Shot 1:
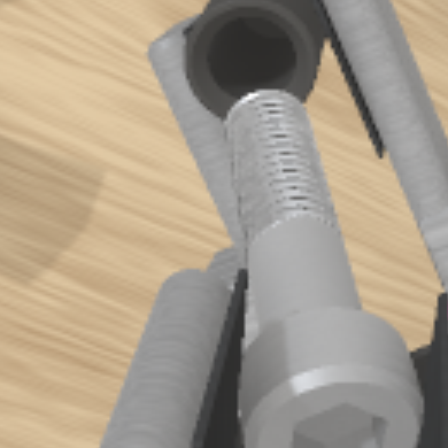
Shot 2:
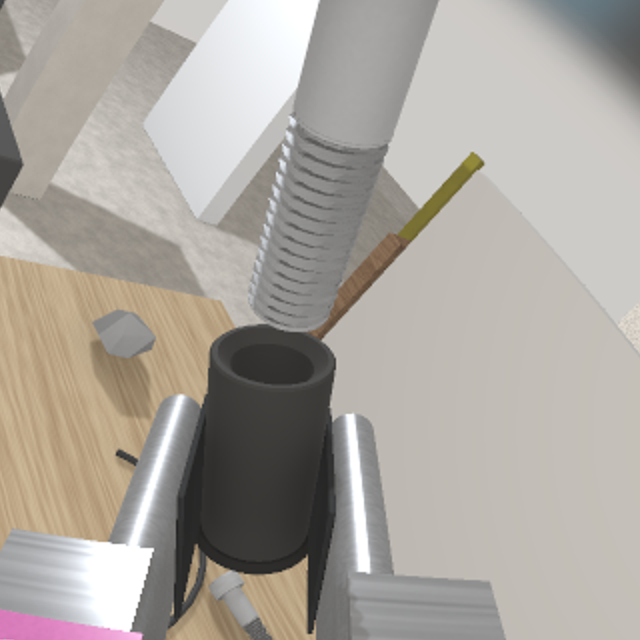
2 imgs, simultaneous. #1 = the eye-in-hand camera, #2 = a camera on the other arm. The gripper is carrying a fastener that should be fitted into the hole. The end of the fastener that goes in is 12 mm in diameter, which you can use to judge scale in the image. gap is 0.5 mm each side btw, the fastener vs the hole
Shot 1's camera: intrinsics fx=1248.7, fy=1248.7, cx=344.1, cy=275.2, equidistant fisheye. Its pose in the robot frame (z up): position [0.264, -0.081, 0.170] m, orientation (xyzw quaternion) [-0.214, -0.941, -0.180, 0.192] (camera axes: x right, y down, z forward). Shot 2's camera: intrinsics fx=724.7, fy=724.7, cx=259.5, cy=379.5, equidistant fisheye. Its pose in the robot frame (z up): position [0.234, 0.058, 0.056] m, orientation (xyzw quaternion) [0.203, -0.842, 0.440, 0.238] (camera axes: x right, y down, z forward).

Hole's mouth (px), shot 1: (250, 63)
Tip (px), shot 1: (266, 125)
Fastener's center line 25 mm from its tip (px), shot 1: (291, 235)
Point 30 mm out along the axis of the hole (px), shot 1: (219, 140)
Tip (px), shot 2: (289, 303)
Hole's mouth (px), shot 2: (273, 353)
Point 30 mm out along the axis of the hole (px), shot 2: (293, 162)
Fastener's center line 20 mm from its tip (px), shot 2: (324, 184)
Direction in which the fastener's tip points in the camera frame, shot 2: [-0.18, 0.64, 0.75]
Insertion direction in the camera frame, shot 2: [-0.08, 0.84, 0.54]
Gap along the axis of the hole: 12 mm
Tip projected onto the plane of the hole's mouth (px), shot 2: (280, 375)
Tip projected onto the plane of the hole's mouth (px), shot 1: (275, 96)
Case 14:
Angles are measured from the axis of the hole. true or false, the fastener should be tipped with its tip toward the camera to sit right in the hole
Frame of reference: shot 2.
true
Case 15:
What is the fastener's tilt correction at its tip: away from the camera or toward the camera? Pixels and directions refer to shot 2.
The tip needs 16° toward the camera.
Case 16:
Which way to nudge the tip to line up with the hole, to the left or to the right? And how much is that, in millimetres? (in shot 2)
1 mm left
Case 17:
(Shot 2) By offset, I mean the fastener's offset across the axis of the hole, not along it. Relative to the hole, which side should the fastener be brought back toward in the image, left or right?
Left
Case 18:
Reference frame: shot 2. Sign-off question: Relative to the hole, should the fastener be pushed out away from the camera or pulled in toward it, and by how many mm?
Out away from the camera, 6 mm
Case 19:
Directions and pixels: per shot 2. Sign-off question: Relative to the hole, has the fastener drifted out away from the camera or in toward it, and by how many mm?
In toward the camera, 6 mm
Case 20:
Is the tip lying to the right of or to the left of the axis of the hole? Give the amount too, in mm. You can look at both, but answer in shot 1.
5 mm right
